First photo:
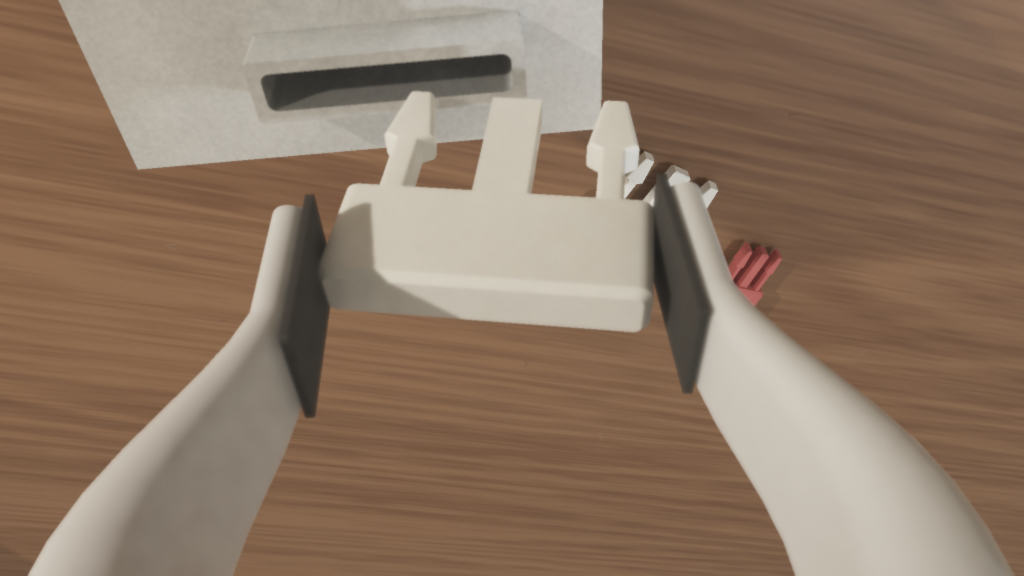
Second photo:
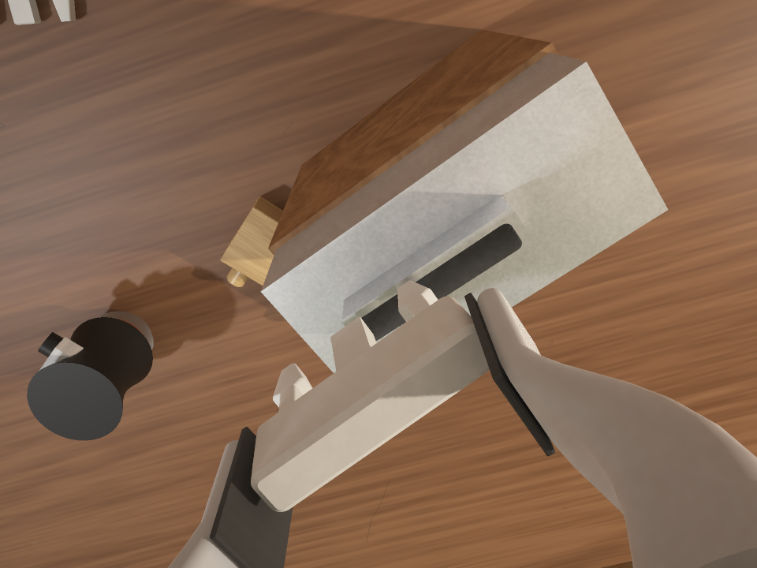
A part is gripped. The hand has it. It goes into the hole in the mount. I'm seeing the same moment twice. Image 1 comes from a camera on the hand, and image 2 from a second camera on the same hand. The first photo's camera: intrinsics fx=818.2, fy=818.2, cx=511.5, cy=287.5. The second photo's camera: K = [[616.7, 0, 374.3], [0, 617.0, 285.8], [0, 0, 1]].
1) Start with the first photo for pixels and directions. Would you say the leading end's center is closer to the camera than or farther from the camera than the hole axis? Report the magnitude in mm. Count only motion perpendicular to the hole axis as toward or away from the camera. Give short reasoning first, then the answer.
The first photo: leading end at [518, 109], hole at [388, 83]
The second photo: leading end at [351, 334], hole at [437, 285]
Let g be the gap along the axis, d the offset away from the first photo's camera, and s the offset to the right in the first photo
s ≈ 18.7 mm
In the first photo it looks 1.4 mm out along the axis: 0.51 g + 0.85 d - 0.13 s = 1.4
In the second photo it looks 5.2 mm out along the axis: 0.42 g - 0.87 d + 0.24 s = 5.2
Solving: g = 4.9 mm, d = 1.6 mm
Final answer: 1.6 mm farther
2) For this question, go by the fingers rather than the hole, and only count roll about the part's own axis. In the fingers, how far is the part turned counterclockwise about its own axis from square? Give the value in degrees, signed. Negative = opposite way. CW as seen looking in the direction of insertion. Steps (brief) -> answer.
Across its leading end, its midline runs from [411, 104] to [627, 115]
Square in the fingers, that would run from [411, 103] to [627, 115]
So it's rolled about 0°
Final answer: 0
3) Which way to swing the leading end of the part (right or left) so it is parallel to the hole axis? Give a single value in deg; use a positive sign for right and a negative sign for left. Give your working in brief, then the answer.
Leading end at [518, 109]
30 mm back along its center line: [489, 260]
If it were straight, that would be at [535, 247]
The difference has a component of 45.0 px left
At about 8.37 px/mm, that's 45.0 / 8.37 = 5.4 mm
Its back end leans asin(5.4 / 30) = 10° that way, so its leading end points right
Final answer: -10
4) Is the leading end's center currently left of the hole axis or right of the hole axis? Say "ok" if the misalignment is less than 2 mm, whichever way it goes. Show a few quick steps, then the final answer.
Leading end at [518, 109], hole at [388, 83]
Gap along the axis ≈ 4.9 mm
Pushed straight in, it lands at [515, 91]
Its miss has a component of 127.4 px right
Scale that way ≈ 6.81 px/mm
Offset = 127.4 / 6.81 = 18.7 mm
Final answer: right
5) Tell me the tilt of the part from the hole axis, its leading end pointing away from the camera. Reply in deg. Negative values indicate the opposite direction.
-5
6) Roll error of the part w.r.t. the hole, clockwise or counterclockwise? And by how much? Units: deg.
2° clockwise
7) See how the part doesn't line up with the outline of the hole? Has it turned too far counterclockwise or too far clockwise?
clockwise
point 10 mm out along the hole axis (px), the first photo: [385, 120]
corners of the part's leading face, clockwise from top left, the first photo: [409, 91], [628, 101], [626, 128], [413, 117]
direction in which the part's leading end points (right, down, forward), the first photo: [0.12, -0.75, 0.65]
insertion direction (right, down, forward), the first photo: [-0.06, -0.70, 0.71]
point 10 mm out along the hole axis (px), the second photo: [443, 307]
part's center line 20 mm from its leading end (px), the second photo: [362, 374]
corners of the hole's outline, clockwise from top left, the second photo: [353, 322], [508, 220], [524, 245], [372, 344]
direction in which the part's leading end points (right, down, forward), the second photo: [-0.12, -0.25, 0.96]
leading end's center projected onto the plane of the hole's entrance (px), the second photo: [352, 322]
